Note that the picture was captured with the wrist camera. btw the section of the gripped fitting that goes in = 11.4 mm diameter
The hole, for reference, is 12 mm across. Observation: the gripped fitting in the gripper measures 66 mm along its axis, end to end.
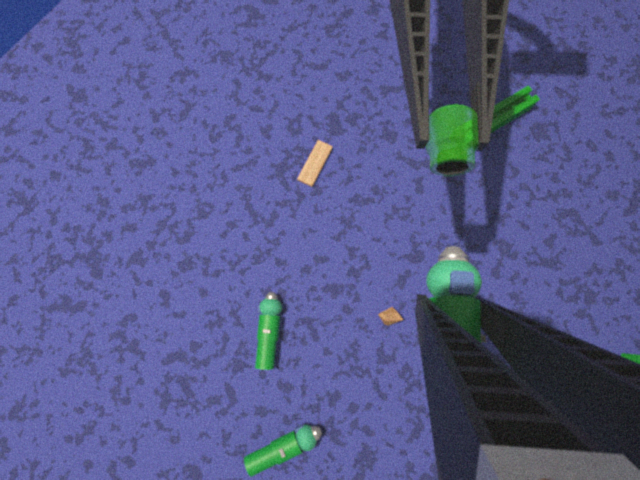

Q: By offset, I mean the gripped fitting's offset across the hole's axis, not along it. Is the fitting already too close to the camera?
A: No
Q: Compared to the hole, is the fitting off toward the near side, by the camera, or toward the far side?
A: Toward the far side, 1.7 mm.
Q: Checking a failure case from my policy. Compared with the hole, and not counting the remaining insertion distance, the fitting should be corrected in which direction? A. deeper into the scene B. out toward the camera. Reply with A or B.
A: B
